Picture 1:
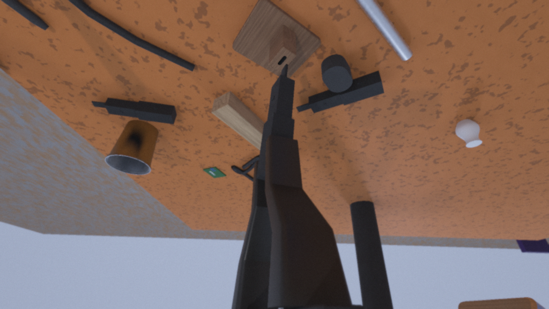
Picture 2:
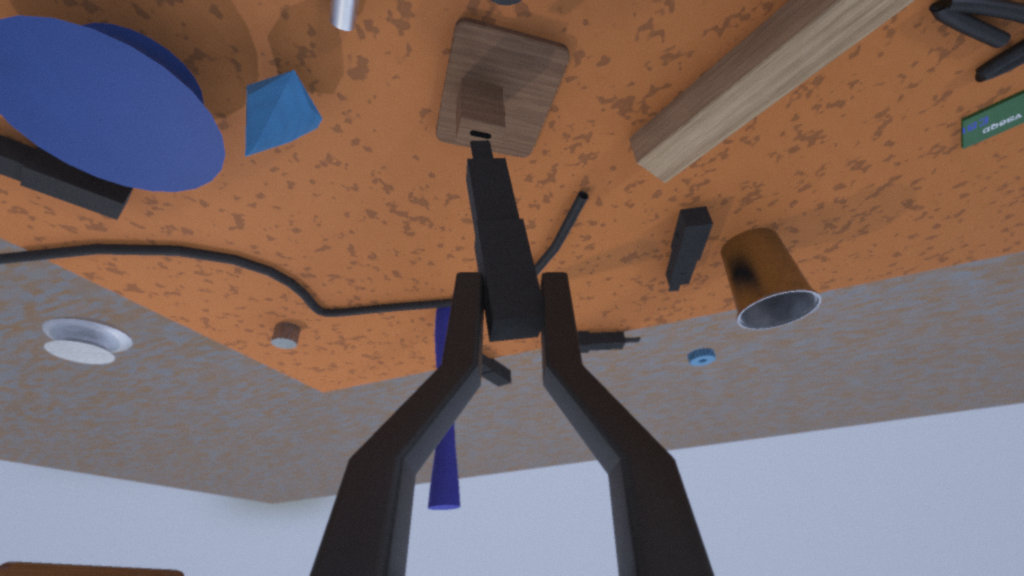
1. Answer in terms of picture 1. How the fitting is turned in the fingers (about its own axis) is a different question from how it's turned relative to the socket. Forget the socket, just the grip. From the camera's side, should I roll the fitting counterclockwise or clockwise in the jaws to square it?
counterclockwise
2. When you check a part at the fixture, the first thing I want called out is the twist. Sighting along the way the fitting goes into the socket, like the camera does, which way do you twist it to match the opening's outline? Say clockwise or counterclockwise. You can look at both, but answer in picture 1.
clockwise
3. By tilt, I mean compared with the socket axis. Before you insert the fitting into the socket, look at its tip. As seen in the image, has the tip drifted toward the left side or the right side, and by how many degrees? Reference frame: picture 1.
The right side, 4 degrees
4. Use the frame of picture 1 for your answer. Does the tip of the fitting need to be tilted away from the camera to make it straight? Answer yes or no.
yes
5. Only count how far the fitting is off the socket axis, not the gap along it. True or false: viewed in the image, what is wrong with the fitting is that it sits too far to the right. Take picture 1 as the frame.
True
